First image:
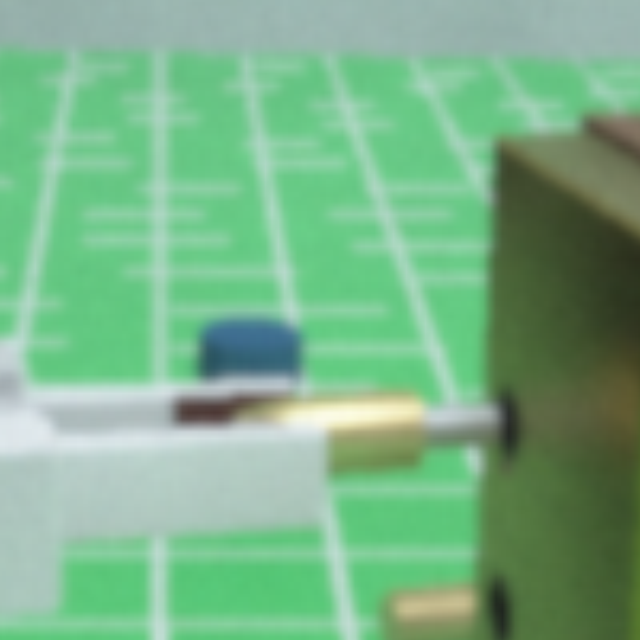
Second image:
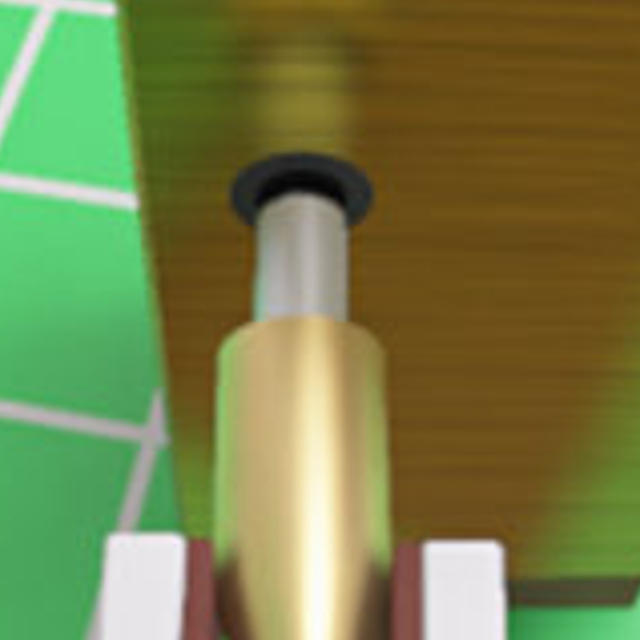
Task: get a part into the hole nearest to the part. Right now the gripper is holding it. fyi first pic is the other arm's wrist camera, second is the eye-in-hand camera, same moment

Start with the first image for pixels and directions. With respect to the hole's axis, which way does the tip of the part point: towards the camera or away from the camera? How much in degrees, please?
0°
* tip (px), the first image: x=497, y=423
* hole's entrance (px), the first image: x=508, y=423
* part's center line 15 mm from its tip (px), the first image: x=381, y=431
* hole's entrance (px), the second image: x=301, y=197
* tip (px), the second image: x=301, y=213
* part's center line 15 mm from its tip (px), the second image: x=301, y=418
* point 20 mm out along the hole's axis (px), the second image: x=302, y=474
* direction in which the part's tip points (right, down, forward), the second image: [-0.04, -0.91, 0.42]
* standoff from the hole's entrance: 1.4 mm
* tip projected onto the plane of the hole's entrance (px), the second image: x=301, y=196
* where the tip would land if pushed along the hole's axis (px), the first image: x=508, y=423
